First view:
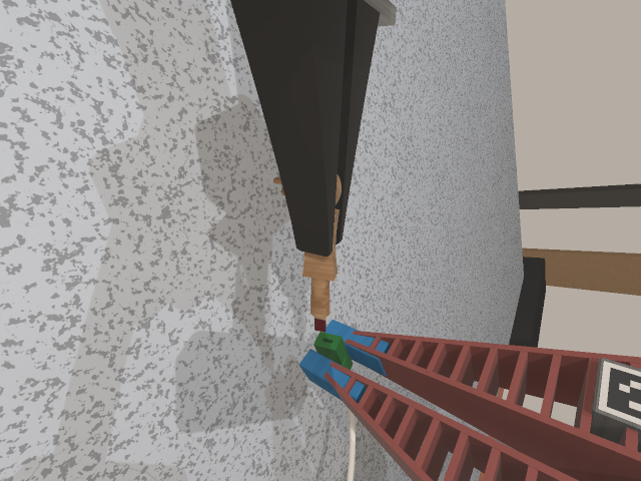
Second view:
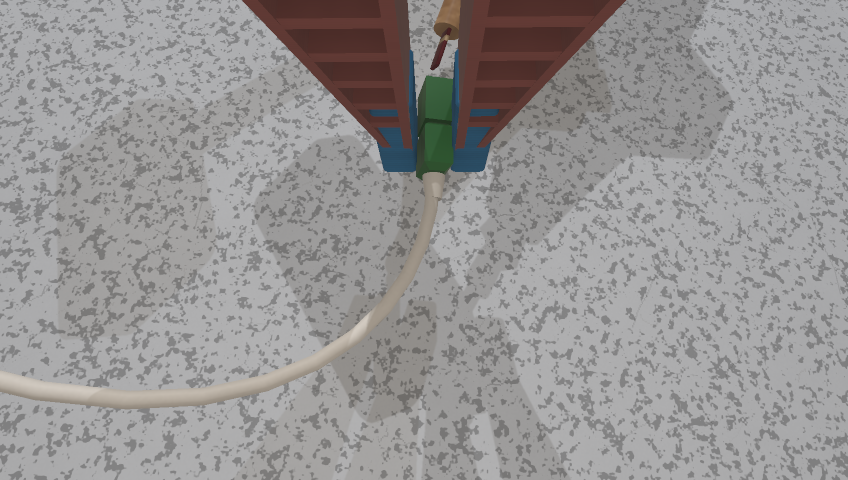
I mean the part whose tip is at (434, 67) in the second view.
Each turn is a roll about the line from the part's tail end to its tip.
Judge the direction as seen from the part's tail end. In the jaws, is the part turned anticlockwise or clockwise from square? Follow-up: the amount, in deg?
anticlockwise, 8.8°
